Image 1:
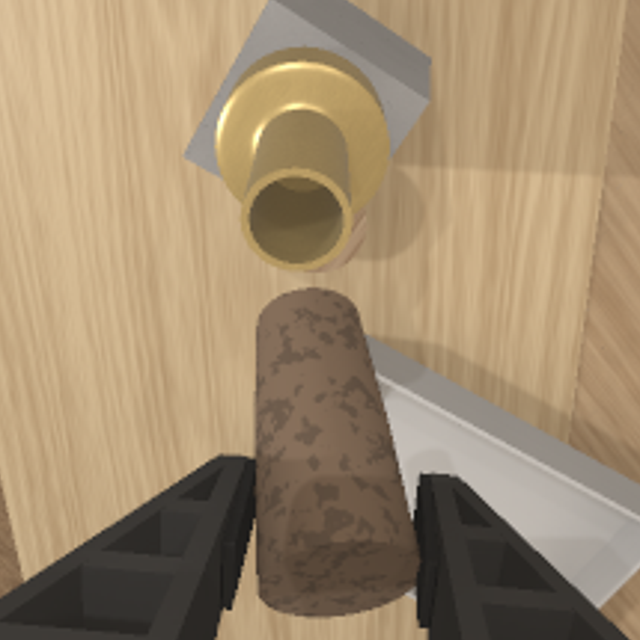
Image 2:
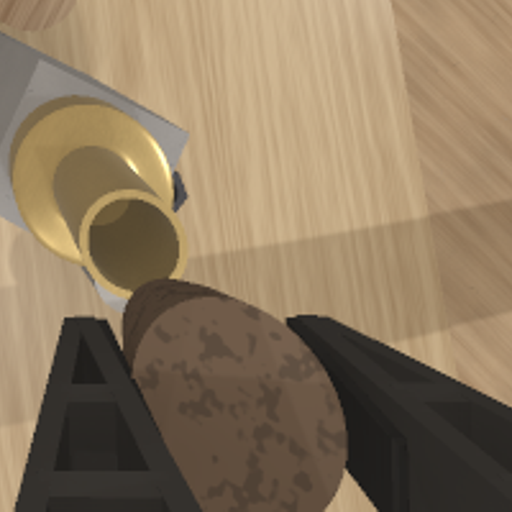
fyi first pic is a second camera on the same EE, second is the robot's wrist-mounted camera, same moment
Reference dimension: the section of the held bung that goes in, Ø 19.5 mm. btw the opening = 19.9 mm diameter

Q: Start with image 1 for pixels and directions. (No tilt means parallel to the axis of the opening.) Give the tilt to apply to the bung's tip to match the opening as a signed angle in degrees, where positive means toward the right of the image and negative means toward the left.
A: +7°
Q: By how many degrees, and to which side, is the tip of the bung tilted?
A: 7° to the left
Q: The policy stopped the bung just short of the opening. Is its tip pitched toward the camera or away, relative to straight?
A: Its tip is pitched toward the camera.
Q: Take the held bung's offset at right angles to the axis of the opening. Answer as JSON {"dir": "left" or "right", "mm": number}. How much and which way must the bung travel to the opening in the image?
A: {"dir": "left", "mm": 3.4}
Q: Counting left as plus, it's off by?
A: -3.4 mm
